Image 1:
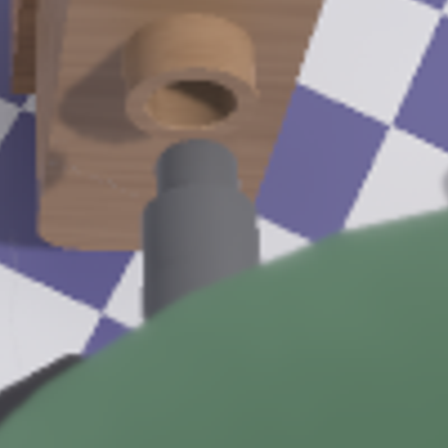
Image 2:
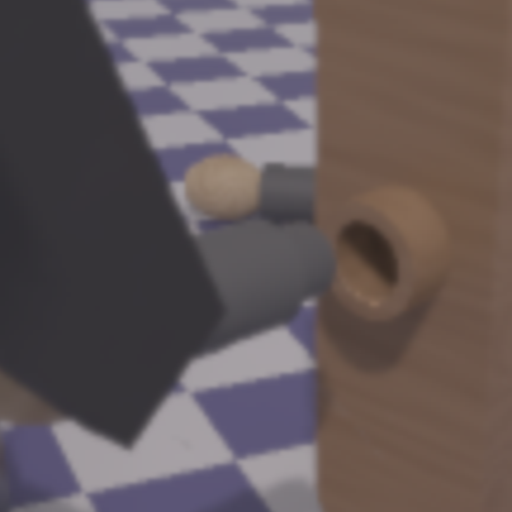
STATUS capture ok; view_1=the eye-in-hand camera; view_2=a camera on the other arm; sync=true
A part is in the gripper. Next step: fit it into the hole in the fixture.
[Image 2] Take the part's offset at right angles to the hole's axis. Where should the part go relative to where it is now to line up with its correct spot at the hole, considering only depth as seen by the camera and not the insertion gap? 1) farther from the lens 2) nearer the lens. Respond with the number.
1

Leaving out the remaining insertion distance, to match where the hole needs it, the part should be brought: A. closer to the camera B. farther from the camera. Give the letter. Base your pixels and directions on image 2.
B

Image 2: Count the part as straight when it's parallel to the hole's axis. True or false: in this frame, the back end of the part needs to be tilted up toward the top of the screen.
False

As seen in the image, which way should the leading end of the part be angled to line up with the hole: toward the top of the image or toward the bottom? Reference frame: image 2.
top

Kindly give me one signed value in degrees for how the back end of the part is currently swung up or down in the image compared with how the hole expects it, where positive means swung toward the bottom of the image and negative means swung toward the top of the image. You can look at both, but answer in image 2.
-5°

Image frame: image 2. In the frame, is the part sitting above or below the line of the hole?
Above

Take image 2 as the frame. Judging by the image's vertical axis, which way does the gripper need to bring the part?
Down

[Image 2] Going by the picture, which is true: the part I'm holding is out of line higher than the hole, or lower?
higher
